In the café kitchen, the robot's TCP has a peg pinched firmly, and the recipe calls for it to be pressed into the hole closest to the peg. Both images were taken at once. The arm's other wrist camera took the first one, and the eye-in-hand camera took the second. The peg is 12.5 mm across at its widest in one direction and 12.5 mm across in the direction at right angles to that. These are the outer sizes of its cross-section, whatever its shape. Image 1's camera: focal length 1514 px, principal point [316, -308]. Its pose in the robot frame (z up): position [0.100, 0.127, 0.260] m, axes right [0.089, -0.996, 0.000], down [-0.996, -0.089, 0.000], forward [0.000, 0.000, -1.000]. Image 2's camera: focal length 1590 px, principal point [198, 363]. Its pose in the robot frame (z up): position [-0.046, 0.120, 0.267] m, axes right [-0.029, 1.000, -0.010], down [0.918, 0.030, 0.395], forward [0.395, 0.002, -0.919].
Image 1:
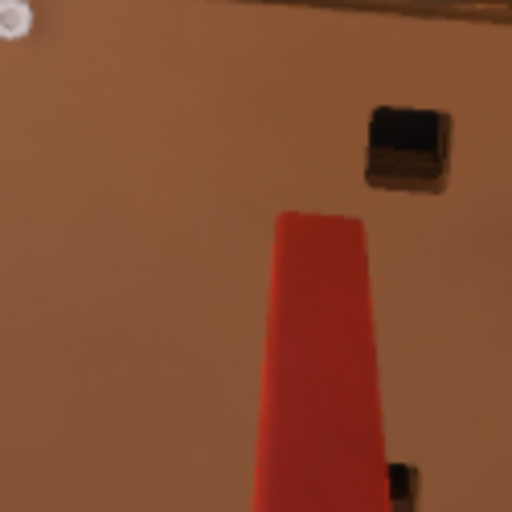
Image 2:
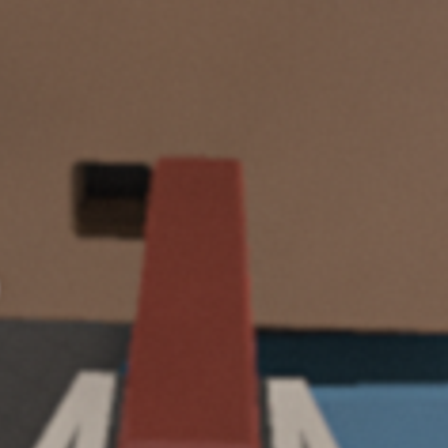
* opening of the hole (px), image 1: [409, 150]
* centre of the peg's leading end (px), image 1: [317, 258]
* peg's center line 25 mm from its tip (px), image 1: [317, 335]
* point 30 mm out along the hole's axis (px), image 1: [423, 217]
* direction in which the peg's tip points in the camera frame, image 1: [0.00, 0.00, 1.00]
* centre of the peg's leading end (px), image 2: [197, 199]
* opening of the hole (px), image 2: [111, 200]
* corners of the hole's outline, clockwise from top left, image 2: [70, 160], [153, 162], [152, 241], [70, 238]
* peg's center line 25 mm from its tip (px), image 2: [195, 257]
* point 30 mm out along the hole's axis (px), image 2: [99, 264]
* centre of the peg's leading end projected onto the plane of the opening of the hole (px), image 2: [199, 150]
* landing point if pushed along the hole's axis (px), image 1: [317, 197]
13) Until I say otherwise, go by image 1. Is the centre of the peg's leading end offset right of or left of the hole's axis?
left
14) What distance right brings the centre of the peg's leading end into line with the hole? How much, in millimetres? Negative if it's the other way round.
15.0
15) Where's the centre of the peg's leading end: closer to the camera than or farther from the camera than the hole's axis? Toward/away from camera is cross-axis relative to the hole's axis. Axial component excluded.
farther
